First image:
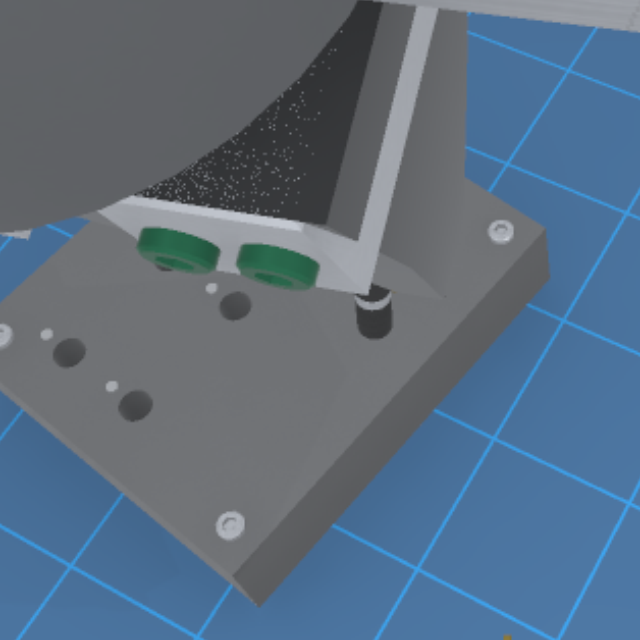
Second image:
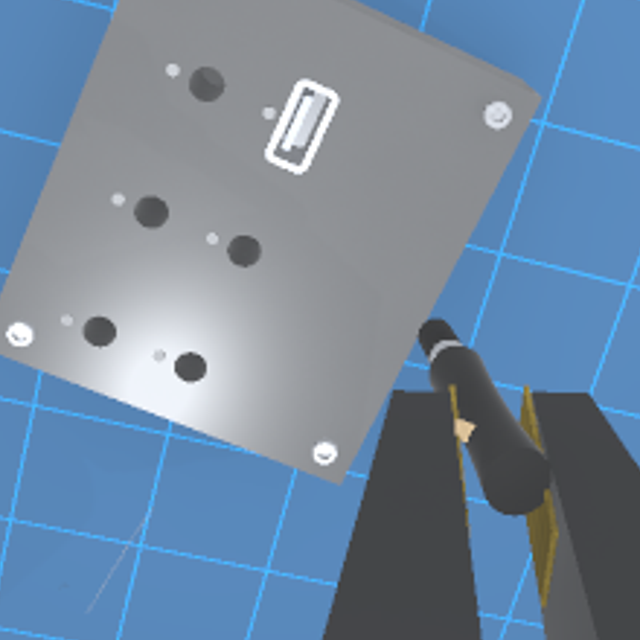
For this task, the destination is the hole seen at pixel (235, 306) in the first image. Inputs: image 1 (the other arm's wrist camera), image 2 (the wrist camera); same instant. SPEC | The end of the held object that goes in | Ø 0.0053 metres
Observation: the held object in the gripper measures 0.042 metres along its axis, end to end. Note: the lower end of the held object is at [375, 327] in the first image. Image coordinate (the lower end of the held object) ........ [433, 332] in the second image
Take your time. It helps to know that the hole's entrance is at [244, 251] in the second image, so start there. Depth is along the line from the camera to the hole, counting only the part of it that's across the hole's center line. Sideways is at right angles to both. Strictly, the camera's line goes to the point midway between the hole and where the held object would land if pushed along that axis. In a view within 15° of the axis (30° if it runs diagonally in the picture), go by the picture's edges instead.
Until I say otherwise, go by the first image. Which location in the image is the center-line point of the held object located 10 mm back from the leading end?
[372, 292]

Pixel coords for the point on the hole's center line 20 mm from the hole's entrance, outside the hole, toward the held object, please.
[202, 243]

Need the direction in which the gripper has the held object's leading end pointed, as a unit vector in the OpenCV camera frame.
[-0.08, 0.54, 0.84]

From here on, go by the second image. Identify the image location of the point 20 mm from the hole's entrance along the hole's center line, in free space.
[230, 301]

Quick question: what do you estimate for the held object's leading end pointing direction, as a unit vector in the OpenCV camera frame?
[-0.15, -0.17, 0.97]

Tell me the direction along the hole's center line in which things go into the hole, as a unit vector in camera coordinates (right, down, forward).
[-0.04, -0.25, 0.97]

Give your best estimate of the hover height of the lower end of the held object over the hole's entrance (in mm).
16.4 mm

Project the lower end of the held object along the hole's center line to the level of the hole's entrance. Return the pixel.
[423, 288]

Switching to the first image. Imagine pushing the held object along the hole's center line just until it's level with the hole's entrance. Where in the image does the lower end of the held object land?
[391, 374]

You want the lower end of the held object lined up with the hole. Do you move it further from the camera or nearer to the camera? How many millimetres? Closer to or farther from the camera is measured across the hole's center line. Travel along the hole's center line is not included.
Further, 24.2 mm

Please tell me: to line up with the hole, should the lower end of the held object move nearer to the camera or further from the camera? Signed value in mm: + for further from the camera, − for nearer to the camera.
24.2

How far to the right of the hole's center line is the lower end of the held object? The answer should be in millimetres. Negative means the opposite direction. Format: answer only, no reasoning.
18.8

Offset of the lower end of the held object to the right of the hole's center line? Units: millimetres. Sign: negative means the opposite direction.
18.8

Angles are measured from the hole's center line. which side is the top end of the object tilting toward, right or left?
right

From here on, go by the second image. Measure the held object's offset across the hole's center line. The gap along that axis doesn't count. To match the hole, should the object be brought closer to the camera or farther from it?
Closer

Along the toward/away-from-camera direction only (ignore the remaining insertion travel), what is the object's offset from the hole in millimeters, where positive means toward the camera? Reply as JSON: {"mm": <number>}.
{"mm": -6.7}
